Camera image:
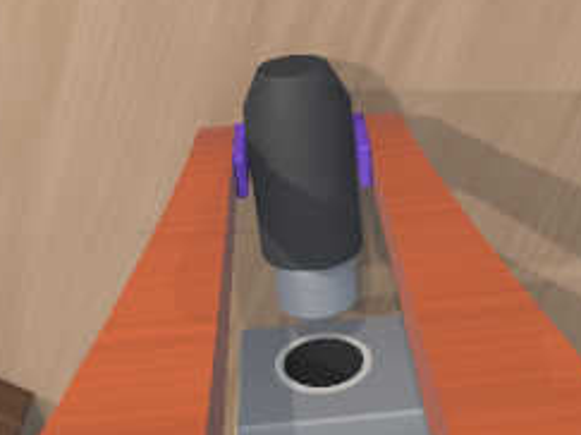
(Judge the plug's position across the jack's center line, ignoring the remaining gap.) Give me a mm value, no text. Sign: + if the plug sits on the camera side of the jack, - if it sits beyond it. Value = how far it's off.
-4.8
